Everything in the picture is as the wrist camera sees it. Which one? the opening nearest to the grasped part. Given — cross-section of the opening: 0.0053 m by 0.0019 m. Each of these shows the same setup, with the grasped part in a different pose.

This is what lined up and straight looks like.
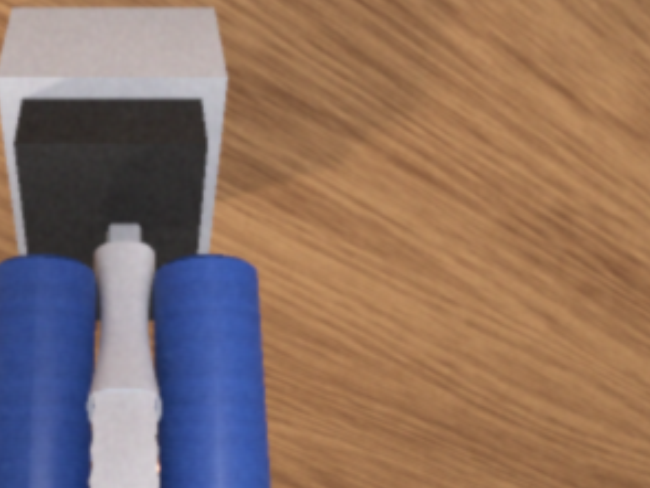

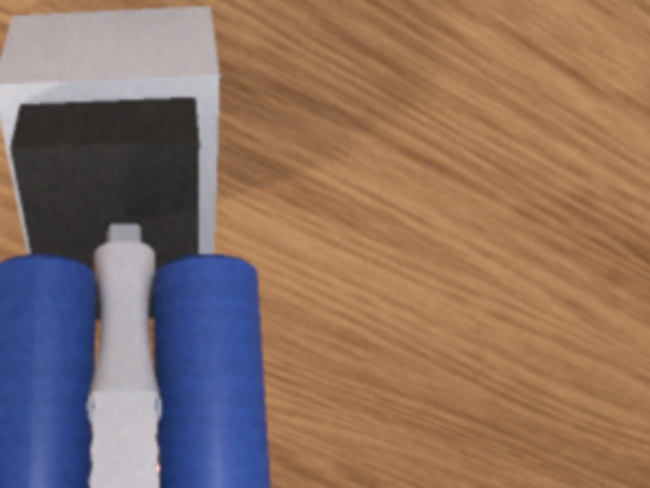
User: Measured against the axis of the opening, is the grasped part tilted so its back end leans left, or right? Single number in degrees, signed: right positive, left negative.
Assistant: 1

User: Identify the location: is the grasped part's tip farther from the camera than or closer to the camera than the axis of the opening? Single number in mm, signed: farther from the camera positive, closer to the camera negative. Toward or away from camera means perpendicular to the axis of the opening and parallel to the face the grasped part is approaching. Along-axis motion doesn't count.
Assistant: -1.2

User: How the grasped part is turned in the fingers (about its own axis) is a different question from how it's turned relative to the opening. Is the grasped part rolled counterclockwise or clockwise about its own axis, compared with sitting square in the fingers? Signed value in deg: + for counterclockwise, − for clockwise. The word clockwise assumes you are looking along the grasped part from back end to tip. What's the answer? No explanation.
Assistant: 0
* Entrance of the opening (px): (123, 226)
